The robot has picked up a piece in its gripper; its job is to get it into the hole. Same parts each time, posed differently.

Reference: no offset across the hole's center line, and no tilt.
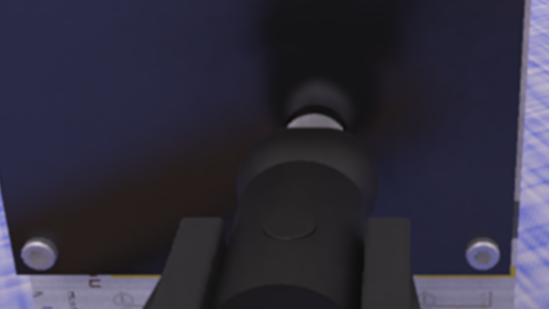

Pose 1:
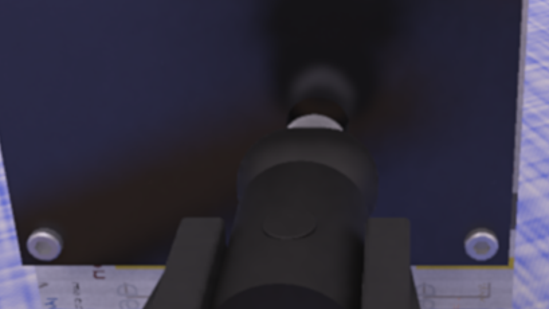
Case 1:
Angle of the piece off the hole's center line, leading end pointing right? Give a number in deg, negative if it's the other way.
0.0

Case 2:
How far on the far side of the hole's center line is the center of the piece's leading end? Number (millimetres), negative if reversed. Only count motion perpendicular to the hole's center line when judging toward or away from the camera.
0
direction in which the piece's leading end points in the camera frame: [0.00, -0.41, 0.91]
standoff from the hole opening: 5 mm

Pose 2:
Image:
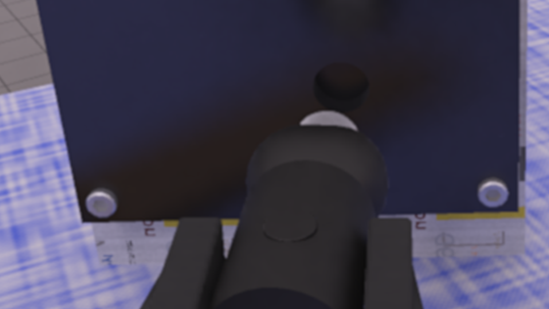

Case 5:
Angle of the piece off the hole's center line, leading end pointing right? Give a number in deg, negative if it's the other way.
2.1

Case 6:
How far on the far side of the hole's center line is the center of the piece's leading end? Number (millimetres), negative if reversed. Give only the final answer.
-4
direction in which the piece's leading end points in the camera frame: [0.06, -0.43, 0.90]
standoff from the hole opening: 27 mm

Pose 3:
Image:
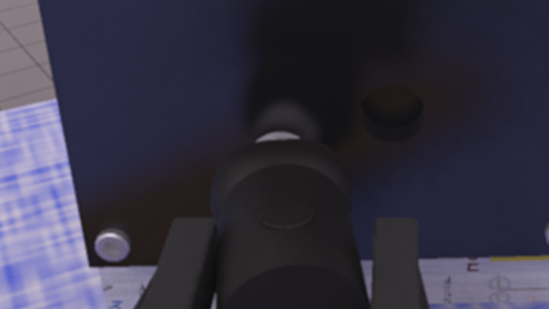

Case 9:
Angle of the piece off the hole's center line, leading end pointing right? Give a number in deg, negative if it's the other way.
-7.9

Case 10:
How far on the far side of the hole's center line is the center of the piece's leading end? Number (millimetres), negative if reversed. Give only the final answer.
10
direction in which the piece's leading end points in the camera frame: [-0.15, -0.31, 0.94]
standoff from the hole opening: 2 mm

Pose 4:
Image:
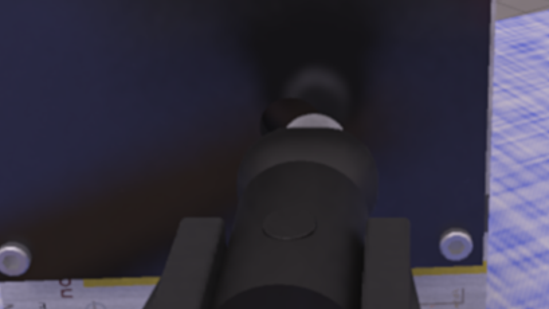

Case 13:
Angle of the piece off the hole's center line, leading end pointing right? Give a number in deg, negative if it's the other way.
3.0

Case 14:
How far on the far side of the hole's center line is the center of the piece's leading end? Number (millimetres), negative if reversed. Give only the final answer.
-1
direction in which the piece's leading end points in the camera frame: [0.00, -0.41, 0.91]
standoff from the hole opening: 6 mm

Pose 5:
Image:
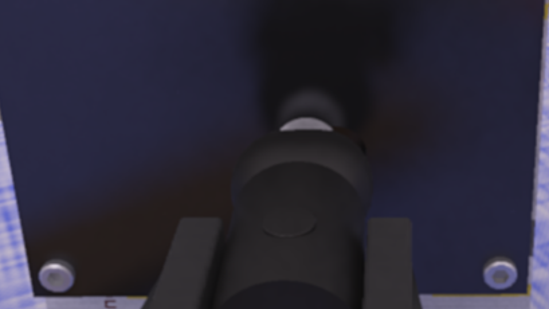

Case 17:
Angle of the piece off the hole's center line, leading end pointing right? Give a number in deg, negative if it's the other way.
-1.3

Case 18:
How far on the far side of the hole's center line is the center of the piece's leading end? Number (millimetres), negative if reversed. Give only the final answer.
-2
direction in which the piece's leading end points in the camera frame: [-0.03, -0.39, 0.92]
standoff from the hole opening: 1 mm

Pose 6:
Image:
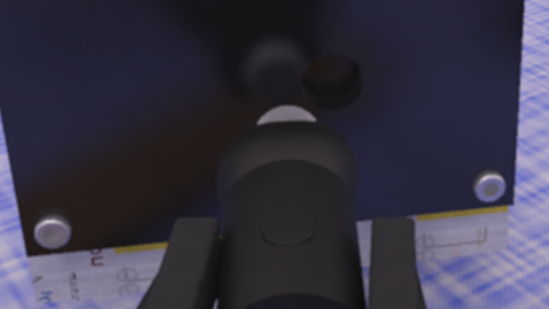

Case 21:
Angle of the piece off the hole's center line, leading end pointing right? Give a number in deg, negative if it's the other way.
4.6

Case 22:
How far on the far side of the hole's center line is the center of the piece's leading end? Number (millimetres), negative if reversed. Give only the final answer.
2
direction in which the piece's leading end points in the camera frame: [-0.11, -0.46, 0.88]
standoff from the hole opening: 9 mm

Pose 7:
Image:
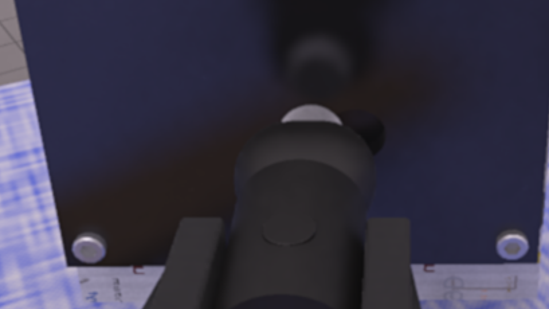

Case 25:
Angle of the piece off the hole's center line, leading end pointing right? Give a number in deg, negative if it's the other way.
-0.1

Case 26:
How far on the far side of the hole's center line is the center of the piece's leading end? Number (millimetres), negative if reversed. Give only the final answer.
-6
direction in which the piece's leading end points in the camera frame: [-0.01, -0.46, 0.89]
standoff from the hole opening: 8 mm
